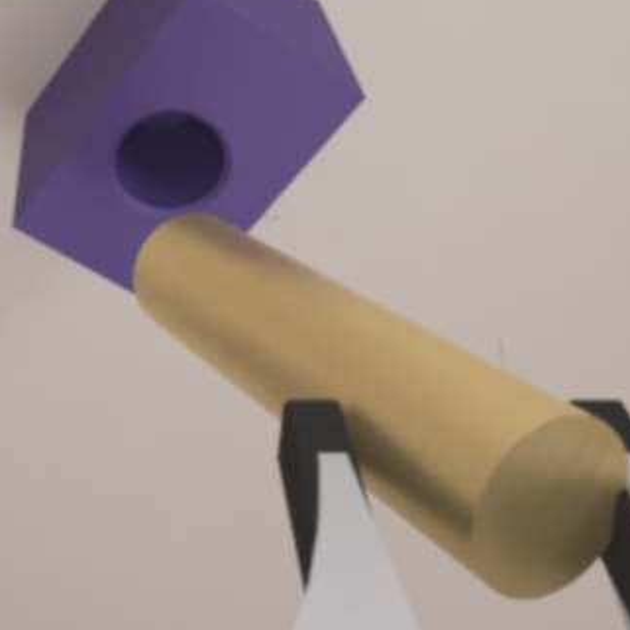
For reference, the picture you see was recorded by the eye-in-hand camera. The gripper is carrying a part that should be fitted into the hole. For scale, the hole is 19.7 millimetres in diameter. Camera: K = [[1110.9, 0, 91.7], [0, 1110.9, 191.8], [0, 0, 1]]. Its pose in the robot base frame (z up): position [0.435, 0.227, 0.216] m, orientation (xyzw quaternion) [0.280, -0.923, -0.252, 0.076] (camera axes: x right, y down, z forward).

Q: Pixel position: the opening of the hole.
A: (170, 165)

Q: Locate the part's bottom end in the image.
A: (189, 271)

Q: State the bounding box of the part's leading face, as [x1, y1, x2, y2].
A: [134, 213, 242, 329]

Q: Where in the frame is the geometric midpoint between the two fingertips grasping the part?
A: (446, 428)

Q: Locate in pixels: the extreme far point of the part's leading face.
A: (201, 325)

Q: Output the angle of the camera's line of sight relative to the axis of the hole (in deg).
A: 29

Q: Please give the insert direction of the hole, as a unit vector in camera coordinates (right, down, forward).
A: [0.00, -0.51, 0.86]

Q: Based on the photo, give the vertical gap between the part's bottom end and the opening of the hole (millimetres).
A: 29

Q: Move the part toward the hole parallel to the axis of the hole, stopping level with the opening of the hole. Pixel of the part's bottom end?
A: (177, 179)

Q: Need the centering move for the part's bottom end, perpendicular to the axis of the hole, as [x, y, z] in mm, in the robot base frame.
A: [2.7, -1.6, 0.0]

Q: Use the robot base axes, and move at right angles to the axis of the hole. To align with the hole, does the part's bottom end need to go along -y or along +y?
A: -y

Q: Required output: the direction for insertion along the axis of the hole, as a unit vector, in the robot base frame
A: [0.00, 0.00, -1.00]

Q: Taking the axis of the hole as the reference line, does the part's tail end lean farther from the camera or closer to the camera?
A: closer

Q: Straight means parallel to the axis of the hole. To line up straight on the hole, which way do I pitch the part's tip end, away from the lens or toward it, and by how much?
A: Toward the lens, 13°

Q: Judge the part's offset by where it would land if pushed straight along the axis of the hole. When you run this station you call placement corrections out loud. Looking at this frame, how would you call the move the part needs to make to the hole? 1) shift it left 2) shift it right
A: 1

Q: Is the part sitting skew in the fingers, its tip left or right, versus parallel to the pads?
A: left

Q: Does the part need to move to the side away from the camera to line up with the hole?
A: No

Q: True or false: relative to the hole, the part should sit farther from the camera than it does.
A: False
